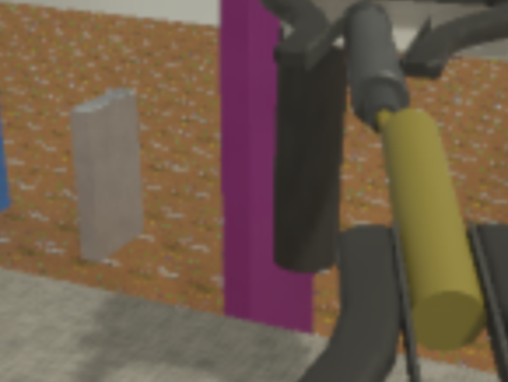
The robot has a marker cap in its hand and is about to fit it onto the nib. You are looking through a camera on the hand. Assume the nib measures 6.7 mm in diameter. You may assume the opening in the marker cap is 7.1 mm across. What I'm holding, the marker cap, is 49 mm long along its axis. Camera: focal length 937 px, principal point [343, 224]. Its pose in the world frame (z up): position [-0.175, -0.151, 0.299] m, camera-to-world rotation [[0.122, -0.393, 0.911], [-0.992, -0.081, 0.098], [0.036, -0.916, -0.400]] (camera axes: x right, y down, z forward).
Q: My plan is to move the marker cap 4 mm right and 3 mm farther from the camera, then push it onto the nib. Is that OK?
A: No. That move goes the wrong way. Swing the marker cap's rear end 7 deg closer to the camera, pivoting on its leading end. Move the marker cap 4 mm left and 3 mm farther from the camera. Then push it straight on.
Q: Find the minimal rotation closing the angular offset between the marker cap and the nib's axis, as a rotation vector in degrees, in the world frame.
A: [-1, 7, -1]
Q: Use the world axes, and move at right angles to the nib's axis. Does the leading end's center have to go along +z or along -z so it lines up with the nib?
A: -z
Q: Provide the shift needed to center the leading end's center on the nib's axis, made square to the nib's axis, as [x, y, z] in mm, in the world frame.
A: [-0.2, 2.9, -3.8]
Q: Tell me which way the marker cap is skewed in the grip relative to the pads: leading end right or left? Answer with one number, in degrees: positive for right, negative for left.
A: 0
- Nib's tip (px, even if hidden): [386, 132]
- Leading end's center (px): [409, 134]
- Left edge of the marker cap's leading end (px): [380, 140]
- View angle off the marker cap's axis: 29 deg
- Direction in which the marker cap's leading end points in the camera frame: [-0.04, -0.56, 0.83]
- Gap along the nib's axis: 10 mm
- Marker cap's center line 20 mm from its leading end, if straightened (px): [422, 184]
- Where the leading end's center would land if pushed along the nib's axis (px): [404, 112]
